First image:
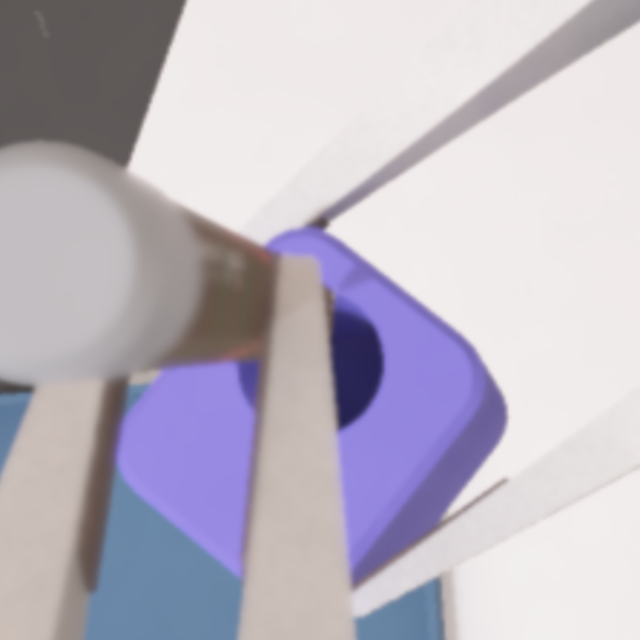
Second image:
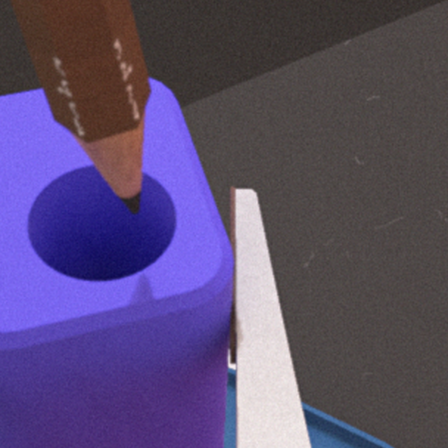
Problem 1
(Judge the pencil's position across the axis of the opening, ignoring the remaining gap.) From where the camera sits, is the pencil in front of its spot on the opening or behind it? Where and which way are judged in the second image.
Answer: in front
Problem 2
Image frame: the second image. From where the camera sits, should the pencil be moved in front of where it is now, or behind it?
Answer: behind
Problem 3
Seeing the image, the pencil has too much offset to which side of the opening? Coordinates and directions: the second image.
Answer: The right
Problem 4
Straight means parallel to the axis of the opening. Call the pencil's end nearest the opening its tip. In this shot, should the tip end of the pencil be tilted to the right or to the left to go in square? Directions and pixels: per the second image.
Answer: It should be tilted to the left.
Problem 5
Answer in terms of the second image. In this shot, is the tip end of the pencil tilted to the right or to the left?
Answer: It's tilted to the right.
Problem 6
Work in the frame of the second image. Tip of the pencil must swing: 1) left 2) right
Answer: 1
